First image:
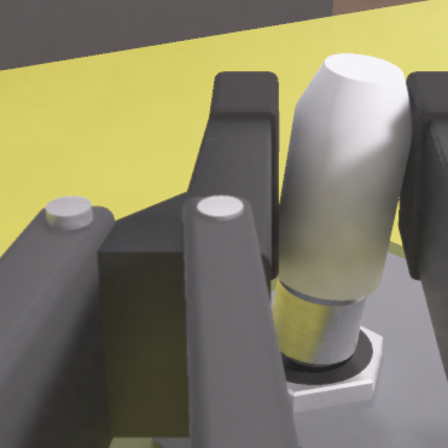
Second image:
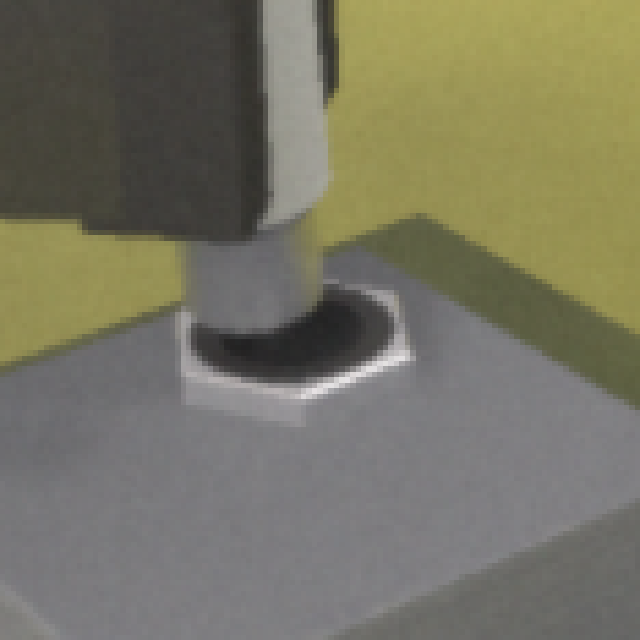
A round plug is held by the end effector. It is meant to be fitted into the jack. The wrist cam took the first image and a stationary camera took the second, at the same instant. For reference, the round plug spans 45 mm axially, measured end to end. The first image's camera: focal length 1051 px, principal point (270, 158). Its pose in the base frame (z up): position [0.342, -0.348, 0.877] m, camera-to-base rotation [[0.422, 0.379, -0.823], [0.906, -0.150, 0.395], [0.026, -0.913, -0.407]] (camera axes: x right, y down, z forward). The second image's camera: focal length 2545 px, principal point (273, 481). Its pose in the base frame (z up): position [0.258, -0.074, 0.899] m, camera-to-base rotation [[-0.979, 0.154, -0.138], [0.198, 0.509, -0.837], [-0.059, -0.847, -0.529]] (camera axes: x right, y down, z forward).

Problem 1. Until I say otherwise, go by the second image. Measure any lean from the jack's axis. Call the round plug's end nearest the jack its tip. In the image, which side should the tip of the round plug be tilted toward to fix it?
Left

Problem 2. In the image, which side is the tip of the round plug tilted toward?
Right

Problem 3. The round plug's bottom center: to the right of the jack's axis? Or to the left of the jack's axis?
left

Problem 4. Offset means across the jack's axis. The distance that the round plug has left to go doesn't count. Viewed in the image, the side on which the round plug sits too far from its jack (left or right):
Left

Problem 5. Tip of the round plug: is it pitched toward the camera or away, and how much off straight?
Away, 6°

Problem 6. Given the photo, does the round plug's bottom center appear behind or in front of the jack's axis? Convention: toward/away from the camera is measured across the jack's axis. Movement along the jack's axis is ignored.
behind
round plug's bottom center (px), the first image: (310, 348)
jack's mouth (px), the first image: (309, 346)
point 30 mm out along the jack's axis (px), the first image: (318, 171)
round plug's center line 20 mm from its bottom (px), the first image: (332, 233)
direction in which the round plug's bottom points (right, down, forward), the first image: [-0.14, 0.90, 0.41]
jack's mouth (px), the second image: (292, 330)
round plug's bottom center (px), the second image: (255, 308)
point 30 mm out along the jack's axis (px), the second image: (273, 31)
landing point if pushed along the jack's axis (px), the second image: (256, 328)
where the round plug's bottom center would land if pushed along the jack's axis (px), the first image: (309, 359)
